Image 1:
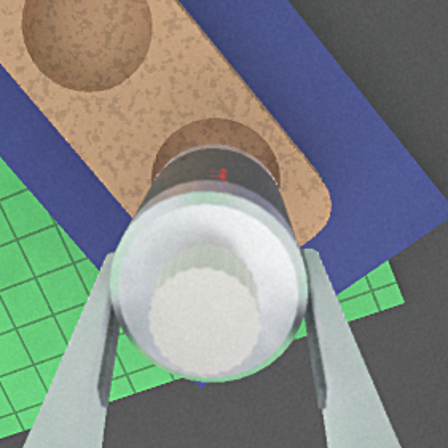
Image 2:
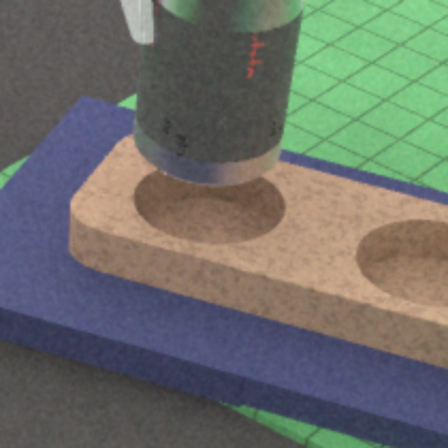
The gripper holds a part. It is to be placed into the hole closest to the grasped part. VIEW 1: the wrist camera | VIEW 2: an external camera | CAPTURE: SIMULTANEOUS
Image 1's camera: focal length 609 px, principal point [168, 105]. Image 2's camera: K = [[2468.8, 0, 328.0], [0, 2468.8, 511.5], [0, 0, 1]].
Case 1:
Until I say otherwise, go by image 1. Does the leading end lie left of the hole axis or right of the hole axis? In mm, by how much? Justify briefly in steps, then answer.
Leading end at [214, 209], hole at [215, 181]
Gap along the axis ≈ 14.2 mm
Pushed straight in, it lands at [215, 193]
Its miss has a component of 0.9 px right
Scale that way ≈ 3.29 px/mm
Offset = 0.9 / 3.29 = 0.3 mm
Final answer: 0.3 mm right
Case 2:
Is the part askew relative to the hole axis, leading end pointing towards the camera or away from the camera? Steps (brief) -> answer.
If it were straight, the part would be seen about 20° from end-on
It's seen about 16° from end-on
Its back end leans 20 - 16 = 4° towards the camera, so its leading end points away from the camera
Final answer: away
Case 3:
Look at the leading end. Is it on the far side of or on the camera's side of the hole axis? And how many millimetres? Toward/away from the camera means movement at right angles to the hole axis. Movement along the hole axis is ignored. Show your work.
Image 1: leading end at [214, 209], hole at [215, 181]
Image 2: leading end at [206, 147], hole at [209, 201]
Let g be the gap along the axis, d the offset away from image 1's camera, and s the offset to the right in image 1
s ≈ 0.3 mm
In image 1 it looks 7.8 mm out along the axis: 0.3 g + 0.95 d = 7.8
In image 2 it looks 13.7 mm out along the axis: 0.85 g + 0.46 d - 0.27 s = 13.7
Solving: g = 14.2 mm, d = 3.7 mm
Final answer: 3.7 mm to the far side
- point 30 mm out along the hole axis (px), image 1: [213, 216]
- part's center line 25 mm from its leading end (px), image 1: [212, 237]
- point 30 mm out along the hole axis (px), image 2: [217, 99]
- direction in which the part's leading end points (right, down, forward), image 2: [-0.15, 0.73, 0.67]
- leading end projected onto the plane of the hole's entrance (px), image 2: [202, 194]
